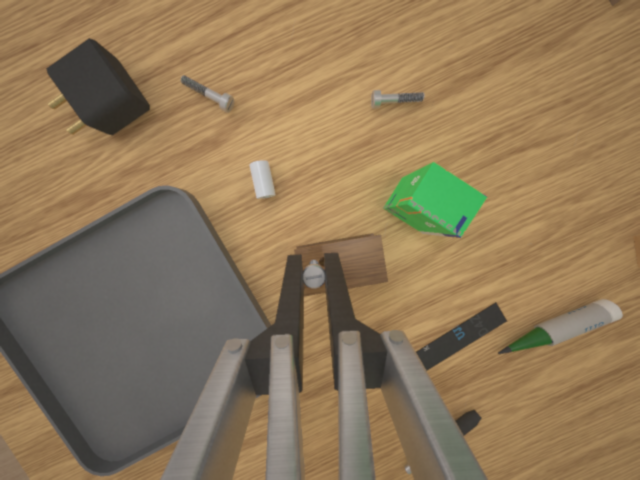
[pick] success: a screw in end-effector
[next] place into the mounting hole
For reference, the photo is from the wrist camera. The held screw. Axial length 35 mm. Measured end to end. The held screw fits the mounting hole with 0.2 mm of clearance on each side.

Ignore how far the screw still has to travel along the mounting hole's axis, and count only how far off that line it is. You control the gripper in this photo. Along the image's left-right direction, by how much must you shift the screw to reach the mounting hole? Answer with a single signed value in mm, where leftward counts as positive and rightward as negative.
-6.5 mm
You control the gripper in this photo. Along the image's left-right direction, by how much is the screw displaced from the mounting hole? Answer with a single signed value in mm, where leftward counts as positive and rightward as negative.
+6.5 mm
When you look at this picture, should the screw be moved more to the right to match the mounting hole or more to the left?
right
